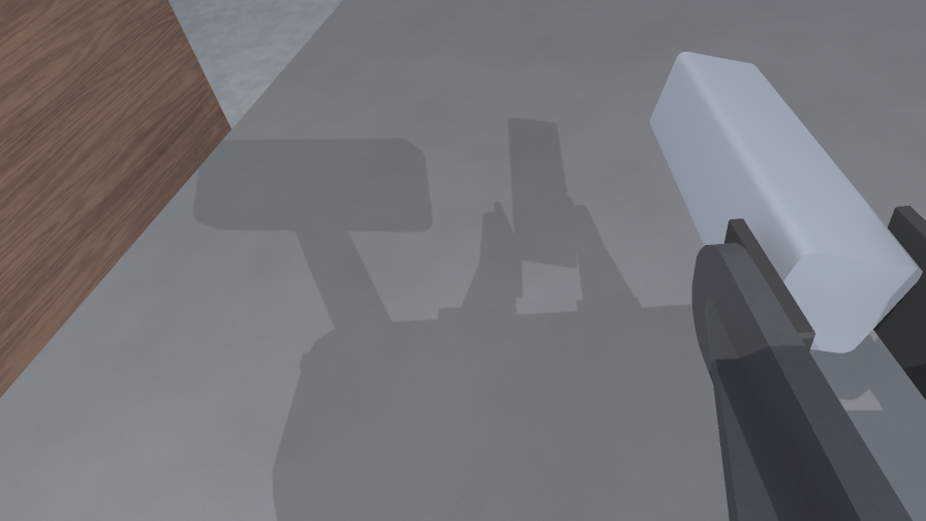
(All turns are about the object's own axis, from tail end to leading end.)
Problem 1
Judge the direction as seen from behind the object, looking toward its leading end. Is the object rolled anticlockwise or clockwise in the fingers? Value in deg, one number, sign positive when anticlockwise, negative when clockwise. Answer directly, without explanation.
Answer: -16
